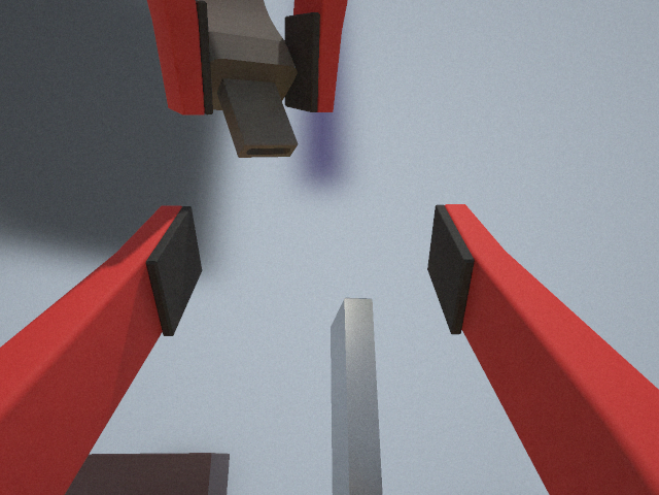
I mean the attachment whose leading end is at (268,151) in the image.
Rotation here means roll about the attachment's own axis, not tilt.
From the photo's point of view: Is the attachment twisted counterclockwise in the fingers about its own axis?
no
